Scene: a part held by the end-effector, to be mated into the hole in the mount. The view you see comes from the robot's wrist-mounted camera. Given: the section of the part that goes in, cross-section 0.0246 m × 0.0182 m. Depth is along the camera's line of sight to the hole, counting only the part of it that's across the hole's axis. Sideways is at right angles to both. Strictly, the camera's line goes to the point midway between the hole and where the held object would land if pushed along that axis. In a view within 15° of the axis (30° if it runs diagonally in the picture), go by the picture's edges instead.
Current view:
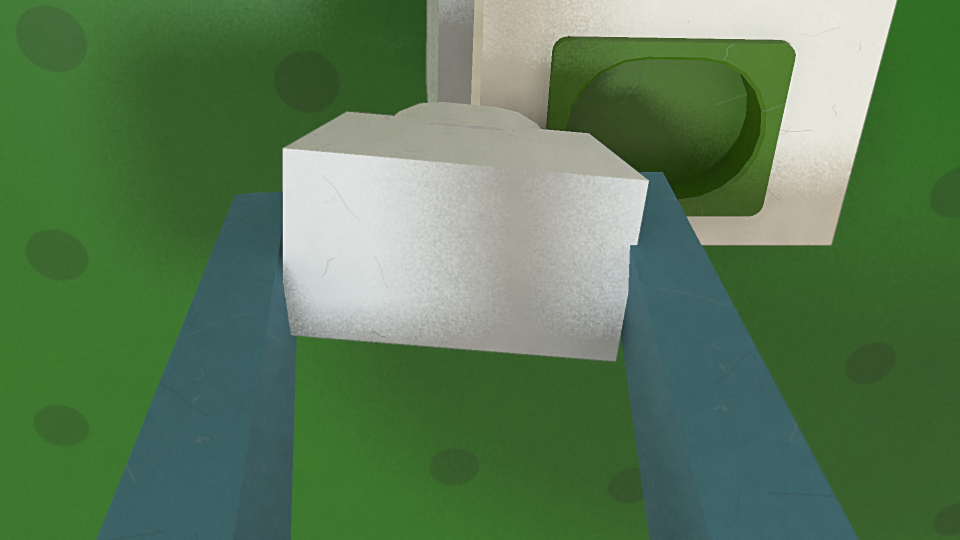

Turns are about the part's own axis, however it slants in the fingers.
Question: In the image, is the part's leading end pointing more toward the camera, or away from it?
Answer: Away
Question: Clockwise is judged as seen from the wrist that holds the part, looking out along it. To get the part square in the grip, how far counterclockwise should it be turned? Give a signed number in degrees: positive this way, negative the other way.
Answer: 7
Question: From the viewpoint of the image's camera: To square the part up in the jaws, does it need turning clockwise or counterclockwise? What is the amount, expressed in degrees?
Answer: Counterclockwise, 7°
